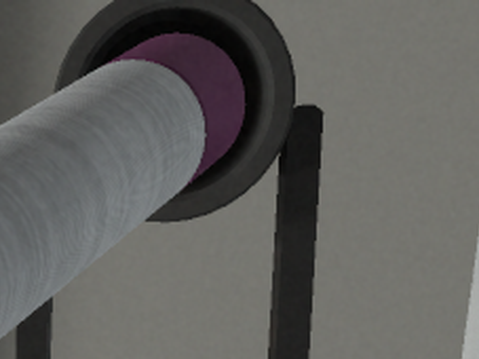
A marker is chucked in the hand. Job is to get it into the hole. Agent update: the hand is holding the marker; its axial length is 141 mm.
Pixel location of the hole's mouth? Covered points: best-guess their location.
(171, 103)
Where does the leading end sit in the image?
(177, 103)
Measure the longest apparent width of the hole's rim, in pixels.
198 px
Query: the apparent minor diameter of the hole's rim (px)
181 px
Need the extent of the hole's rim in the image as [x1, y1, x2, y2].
[78, 6, 268, 196]
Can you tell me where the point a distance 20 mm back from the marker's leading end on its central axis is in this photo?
(109, 150)
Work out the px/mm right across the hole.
9.6
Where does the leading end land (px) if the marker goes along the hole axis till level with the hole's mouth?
(173, 101)
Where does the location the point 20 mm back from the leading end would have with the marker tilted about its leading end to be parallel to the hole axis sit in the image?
(182, 105)
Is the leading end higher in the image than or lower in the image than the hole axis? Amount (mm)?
higher, 0.1 mm
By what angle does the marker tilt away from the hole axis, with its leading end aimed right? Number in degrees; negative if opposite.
17
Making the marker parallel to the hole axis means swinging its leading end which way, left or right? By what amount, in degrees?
left, 17°
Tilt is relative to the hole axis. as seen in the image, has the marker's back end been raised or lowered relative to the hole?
it's been lowered.
